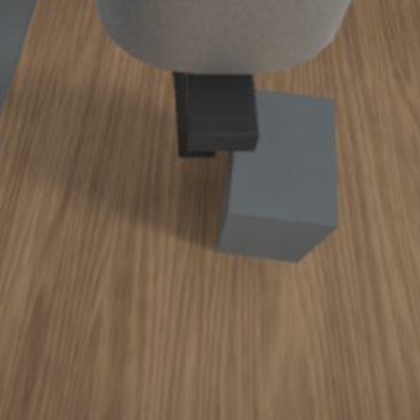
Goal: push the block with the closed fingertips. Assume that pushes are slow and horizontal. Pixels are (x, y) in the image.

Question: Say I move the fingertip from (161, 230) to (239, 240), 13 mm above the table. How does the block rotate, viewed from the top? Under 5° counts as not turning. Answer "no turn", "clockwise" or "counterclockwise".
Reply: counterclockwise

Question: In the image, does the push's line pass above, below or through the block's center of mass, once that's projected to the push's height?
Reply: Below it

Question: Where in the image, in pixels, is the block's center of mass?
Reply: (271, 181)

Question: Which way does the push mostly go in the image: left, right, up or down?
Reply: right
